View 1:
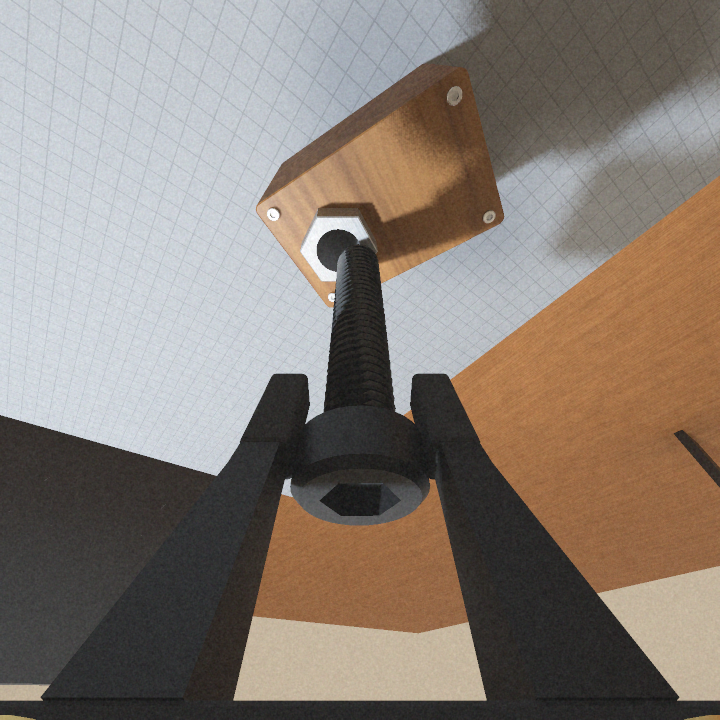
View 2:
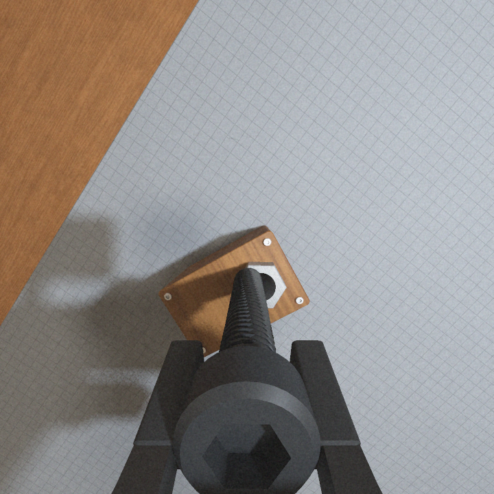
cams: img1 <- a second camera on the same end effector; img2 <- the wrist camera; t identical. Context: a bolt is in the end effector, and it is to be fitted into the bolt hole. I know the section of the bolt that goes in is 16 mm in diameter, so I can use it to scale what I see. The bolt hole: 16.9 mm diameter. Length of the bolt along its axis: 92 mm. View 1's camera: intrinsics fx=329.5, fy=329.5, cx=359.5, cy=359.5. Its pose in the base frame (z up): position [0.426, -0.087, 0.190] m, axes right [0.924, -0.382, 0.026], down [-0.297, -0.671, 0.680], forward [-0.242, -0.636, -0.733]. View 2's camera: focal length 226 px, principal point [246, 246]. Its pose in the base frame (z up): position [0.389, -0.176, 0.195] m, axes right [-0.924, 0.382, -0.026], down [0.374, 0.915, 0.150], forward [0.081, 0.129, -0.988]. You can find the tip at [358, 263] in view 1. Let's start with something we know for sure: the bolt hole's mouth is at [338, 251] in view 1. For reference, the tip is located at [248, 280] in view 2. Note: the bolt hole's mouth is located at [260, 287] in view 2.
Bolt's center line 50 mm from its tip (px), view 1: [358, 347]
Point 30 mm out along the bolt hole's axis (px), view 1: [336, 294]
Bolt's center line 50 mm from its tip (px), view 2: [247, 326]
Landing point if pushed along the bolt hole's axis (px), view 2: [248, 280]
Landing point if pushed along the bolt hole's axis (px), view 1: [358, 261]

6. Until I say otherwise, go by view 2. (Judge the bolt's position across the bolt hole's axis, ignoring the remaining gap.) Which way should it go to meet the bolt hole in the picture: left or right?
Right

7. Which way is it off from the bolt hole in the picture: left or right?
Left

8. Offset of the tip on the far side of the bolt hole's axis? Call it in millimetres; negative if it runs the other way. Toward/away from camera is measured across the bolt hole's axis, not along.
-4.3

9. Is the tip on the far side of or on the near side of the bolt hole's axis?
Near side

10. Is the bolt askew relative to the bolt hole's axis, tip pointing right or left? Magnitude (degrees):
Left, 1 deg
